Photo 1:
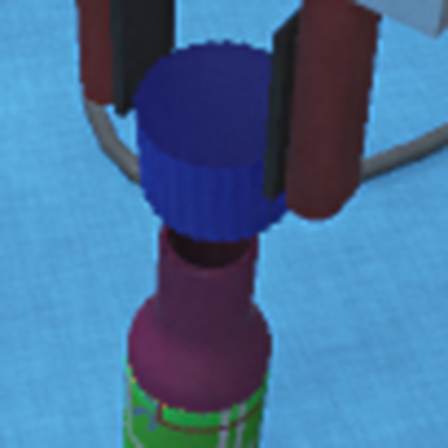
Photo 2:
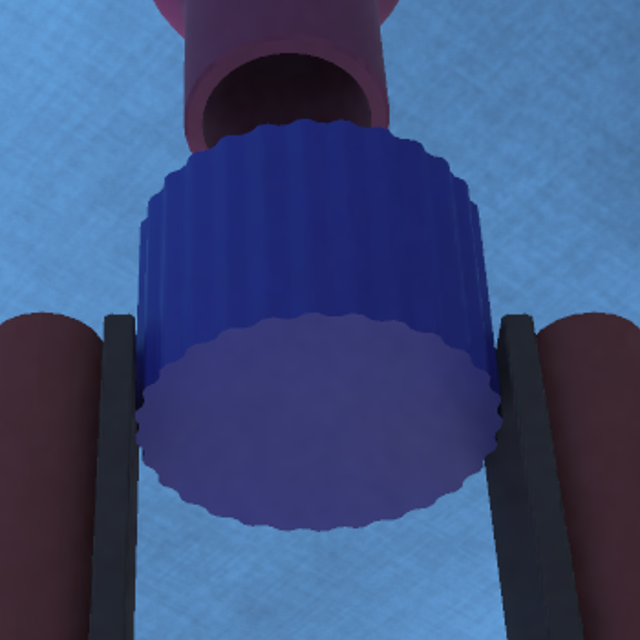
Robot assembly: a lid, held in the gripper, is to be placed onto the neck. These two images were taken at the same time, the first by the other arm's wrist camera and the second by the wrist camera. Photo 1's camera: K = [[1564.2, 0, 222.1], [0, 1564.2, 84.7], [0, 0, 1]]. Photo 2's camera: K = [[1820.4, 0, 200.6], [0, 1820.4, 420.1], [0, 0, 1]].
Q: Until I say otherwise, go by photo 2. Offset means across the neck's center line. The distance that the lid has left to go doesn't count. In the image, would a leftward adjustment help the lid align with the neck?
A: Yes
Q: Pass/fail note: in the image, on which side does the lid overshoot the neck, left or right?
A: Right
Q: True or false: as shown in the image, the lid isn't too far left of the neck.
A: True
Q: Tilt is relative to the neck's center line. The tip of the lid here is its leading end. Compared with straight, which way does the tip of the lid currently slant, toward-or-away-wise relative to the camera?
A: Toward the camera
